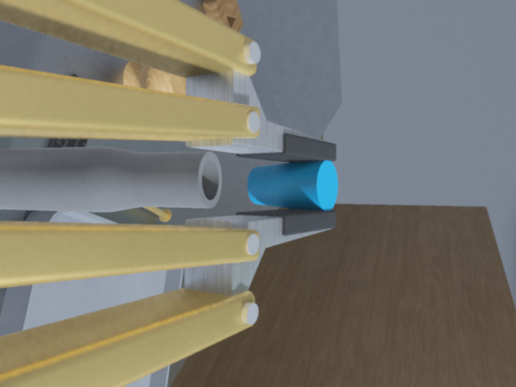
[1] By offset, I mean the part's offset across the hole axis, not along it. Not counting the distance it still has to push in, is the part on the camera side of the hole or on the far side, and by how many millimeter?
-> On the camera side, 9.7 mm.
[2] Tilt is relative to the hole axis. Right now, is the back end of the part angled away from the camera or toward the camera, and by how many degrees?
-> Toward the camera, 14 degrees
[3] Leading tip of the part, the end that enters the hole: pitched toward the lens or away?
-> Away
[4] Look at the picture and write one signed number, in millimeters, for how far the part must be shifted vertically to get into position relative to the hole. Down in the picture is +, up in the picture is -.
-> -1.8 mm
